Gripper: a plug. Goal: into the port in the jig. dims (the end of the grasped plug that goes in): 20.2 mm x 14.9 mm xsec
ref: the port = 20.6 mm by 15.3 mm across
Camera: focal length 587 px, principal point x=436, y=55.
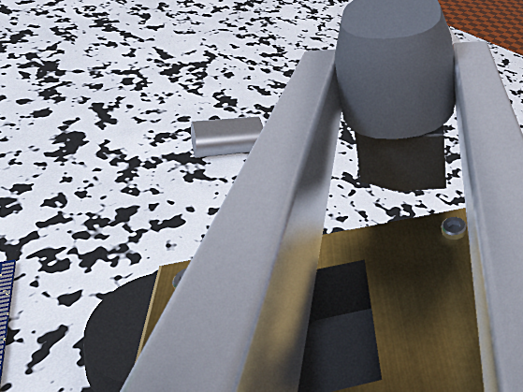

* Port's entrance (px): x=319, y=324
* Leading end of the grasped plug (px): x=404, y=155
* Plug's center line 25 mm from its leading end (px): x=393, y=35
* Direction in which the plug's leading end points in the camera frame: [0.04, 0.88, 0.48]
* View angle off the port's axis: 38.8 degrees
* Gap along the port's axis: 4.8 mm
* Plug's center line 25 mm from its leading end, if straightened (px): x=393, y=35
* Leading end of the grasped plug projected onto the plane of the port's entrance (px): x=405, y=175
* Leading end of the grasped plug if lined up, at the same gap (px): x=314, y=302
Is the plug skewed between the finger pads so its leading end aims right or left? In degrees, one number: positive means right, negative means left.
0.0
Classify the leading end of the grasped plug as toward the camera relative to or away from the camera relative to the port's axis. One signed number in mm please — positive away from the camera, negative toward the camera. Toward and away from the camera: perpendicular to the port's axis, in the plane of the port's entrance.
29.1
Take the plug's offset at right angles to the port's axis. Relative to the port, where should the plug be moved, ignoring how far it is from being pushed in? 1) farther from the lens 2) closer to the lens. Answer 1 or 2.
2
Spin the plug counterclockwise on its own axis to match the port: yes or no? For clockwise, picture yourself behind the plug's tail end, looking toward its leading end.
Yes
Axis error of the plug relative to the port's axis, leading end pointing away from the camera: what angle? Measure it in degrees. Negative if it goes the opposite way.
0.0
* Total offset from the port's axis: 33.7 mm
